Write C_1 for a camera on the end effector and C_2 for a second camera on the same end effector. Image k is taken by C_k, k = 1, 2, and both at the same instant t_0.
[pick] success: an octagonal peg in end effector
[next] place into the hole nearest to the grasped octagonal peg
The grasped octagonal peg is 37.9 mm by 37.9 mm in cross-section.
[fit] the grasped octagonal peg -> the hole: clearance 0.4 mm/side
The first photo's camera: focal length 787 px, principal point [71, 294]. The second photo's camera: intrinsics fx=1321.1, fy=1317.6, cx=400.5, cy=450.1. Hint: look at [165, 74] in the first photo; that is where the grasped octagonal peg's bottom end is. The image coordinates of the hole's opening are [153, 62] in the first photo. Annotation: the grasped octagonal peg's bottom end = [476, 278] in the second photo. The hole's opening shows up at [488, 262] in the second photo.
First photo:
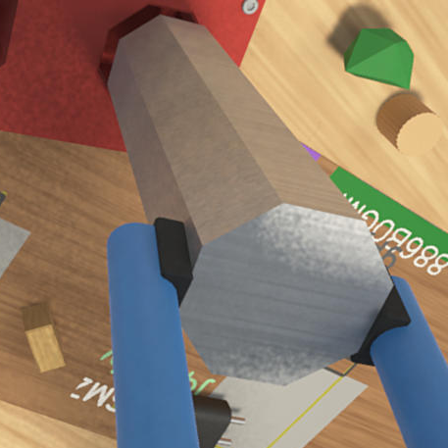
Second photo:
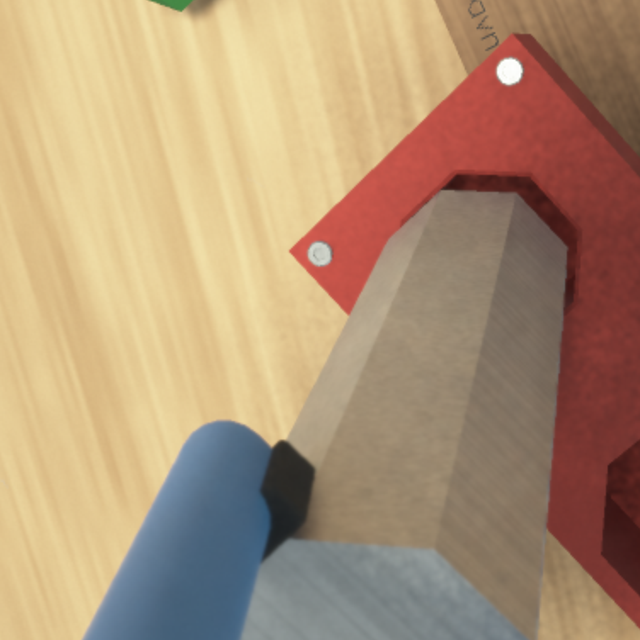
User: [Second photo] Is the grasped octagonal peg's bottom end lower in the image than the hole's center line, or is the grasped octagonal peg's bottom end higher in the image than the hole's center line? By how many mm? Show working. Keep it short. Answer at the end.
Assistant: Tip at [476, 278], hole at [488, 262]
Gap along the axis ≈ 15.3 mm
Pushed straight in, it lands at [483, 267]
Its miss has a component of 4.3 px down in the image
Scale that way ≈ 4.43 px/mm
Offset = 4.3 / 4.43 = 1.0 mm
So: Lower, 1.0 mm
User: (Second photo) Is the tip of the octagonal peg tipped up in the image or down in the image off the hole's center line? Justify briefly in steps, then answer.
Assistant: Tip at [476, 278]
50 mm back along its center line: [452, 365]
If it were straight, that would be at [444, 327]
The difference has a component of 38.4 px down in the image
At about 5.44 px/mm, that's 38.4 / 5.44 = 7.1 mm
Its back end leans asin(7.1 / 50) = 8° that way, so its tip points up in the image
So: Up
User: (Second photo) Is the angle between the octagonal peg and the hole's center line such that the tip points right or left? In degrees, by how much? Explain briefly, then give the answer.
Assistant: Tip at [476, 278]
50 mm back along its center line: [452, 365]
If it were straight, that would be at [444, 327]
The difference has a component of 8.3 px right
At about 5.54 px/mm, that's 8.3 / 5.54 = 1.5 mm
Its back end leans asin(1.5 / 50) = 2° that way, so its tip points left
So: Left, 2°
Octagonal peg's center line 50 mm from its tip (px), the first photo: [190, 123]
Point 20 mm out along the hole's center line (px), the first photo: [167, 84]
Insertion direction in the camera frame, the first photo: [-0.15, -0.60, 0.78]
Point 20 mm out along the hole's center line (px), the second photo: [478, 278]
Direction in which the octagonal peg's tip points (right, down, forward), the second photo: [0.14, -0.43, 0.89]
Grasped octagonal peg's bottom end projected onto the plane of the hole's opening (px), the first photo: [155, 58]
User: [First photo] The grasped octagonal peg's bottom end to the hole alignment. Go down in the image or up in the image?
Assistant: Down
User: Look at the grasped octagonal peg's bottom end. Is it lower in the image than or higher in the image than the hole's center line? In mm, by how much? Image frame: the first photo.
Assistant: Higher, 1.4 mm
